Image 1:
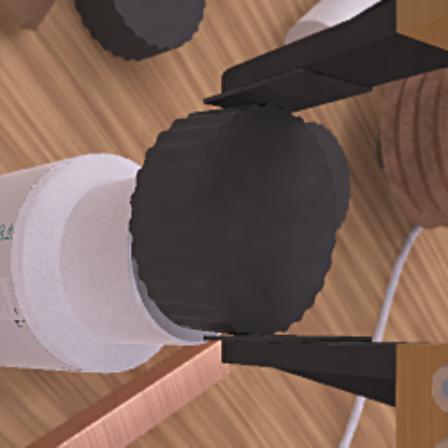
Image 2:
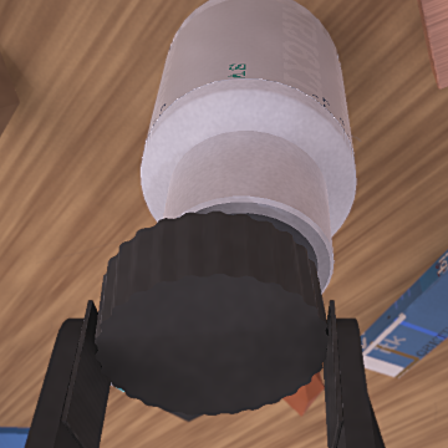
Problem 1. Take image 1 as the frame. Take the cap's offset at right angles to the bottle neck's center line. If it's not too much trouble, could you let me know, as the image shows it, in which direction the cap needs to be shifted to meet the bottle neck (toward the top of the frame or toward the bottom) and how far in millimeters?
Toward the bottom of the frame, 5 mm
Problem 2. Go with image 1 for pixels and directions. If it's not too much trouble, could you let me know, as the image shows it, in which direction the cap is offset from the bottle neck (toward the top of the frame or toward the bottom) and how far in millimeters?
Toward the top of the frame, 5 mm
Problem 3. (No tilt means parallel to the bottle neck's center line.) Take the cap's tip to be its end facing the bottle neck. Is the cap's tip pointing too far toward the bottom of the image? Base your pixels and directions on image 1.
No
